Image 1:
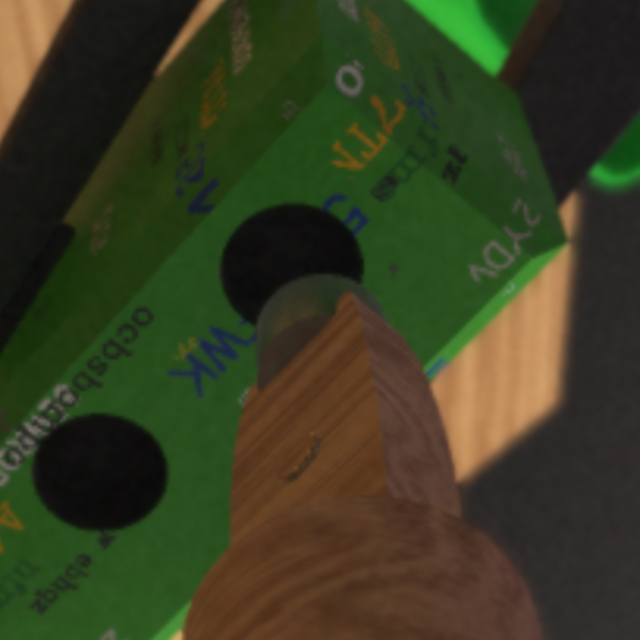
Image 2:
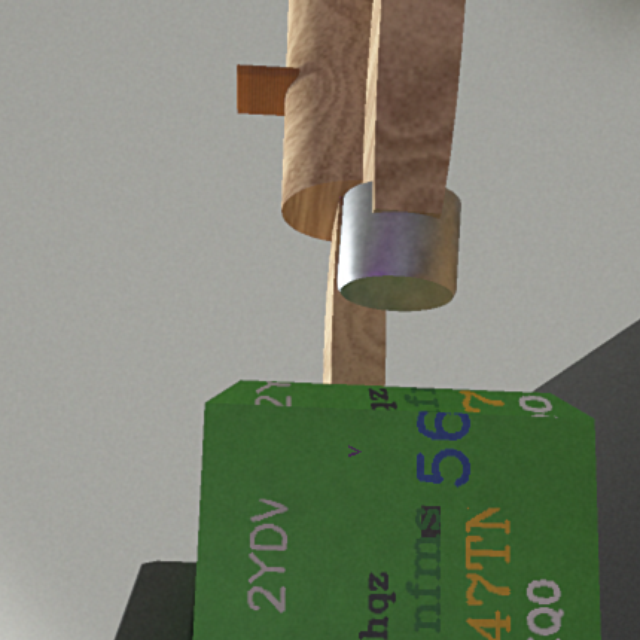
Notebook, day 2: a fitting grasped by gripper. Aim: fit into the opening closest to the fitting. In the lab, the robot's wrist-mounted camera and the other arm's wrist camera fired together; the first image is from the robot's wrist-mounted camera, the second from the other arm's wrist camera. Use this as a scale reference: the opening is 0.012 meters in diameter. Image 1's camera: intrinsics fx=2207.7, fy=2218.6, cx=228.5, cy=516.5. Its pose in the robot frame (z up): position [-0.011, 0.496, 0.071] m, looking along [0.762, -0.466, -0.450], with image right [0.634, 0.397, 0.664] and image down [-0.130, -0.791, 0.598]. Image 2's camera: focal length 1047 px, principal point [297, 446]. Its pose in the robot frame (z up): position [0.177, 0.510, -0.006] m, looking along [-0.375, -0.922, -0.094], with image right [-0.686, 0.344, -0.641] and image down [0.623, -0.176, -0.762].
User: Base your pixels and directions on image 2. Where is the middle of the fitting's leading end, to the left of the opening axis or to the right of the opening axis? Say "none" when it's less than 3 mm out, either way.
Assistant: none
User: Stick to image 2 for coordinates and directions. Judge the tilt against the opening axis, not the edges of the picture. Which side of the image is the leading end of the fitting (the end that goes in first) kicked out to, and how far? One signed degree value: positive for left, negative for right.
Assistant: 3°
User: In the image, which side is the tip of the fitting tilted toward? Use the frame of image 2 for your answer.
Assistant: Left
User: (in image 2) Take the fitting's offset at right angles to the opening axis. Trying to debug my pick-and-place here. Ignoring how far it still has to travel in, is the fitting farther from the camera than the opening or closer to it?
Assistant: Closer
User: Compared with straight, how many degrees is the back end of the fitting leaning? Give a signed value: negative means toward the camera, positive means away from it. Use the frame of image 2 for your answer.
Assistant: -2°
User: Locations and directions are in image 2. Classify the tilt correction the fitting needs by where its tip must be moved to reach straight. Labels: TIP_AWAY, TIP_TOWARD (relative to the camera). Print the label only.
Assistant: TIP_TOWARD
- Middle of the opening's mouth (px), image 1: [291, 270]
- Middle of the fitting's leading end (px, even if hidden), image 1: [321, 334]
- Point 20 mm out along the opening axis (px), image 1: [303, 383]
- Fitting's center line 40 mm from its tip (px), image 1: [351, 587]
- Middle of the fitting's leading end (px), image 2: [396, 294]
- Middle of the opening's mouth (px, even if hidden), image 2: [408, 428]
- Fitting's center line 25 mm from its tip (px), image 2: [413, 34]
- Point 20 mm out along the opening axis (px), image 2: [410, 214]
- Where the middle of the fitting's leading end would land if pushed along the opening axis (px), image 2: [394, 425]
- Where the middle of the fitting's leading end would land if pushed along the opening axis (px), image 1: [313, 270]
